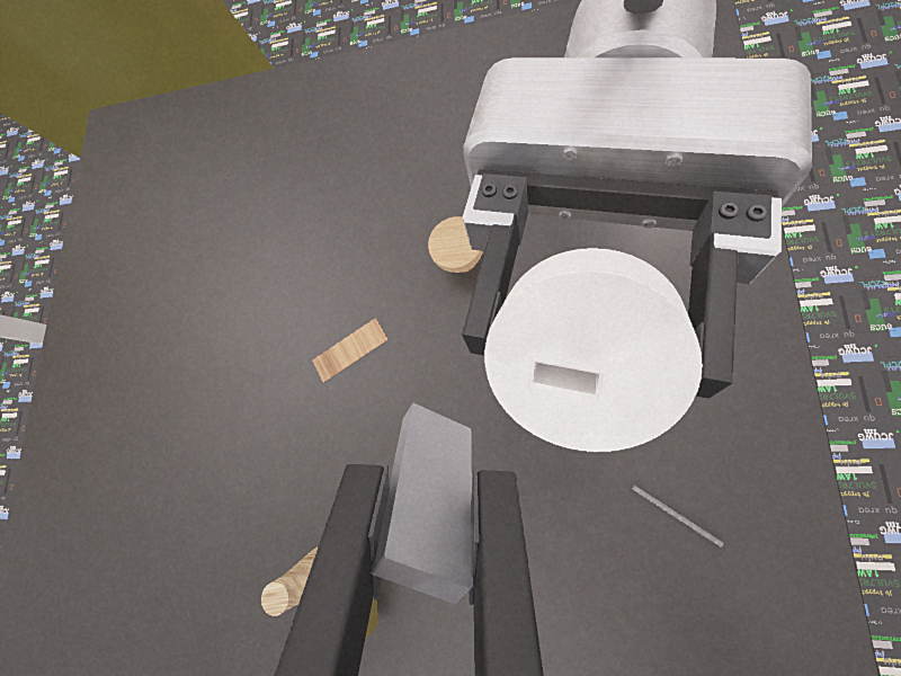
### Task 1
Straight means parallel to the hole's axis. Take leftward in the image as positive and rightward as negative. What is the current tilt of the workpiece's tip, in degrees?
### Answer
16.2°
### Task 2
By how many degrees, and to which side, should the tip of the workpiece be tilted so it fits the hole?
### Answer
16.2° to the right
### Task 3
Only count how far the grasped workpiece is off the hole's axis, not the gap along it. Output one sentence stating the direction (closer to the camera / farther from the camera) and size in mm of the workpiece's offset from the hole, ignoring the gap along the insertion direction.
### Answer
The workpiece is 11.5 mm farther from the camera.
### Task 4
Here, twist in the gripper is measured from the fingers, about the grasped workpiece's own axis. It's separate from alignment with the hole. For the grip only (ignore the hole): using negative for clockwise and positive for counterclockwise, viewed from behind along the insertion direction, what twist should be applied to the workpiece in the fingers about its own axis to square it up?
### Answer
26.5°
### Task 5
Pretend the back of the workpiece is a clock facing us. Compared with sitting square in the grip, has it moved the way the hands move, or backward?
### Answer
It has moved the way the hands move, 26.5°.
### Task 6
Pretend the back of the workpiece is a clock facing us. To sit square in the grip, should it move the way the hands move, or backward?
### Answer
It should move backward, 26.5°.
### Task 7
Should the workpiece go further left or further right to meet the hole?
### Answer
right
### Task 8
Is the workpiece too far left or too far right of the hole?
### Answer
left
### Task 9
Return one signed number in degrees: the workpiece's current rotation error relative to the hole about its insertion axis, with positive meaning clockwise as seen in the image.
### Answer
26.5
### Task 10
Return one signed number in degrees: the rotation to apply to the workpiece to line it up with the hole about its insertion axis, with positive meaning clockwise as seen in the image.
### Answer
-26.5
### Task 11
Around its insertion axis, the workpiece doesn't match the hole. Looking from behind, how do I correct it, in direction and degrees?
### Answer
Counter-clockwise by 26.5°
